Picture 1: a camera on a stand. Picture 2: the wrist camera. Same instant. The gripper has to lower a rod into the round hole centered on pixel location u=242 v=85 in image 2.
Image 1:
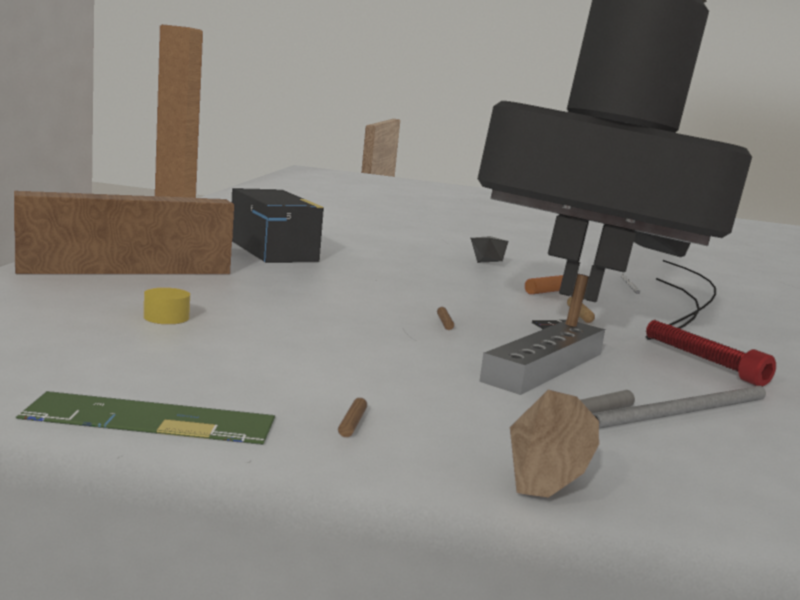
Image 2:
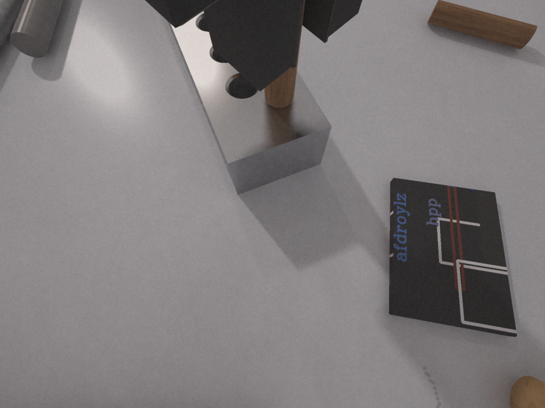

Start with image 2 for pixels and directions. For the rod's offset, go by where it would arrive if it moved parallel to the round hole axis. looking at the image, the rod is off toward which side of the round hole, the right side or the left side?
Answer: the right side
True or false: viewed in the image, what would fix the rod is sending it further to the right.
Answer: False
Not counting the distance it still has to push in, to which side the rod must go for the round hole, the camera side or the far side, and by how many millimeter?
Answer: To the far side, 4.1 mm.
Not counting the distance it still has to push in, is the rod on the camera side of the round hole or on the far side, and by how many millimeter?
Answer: On the camera side, 4.1 mm.
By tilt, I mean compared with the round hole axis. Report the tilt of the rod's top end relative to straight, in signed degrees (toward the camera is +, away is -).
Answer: +7°
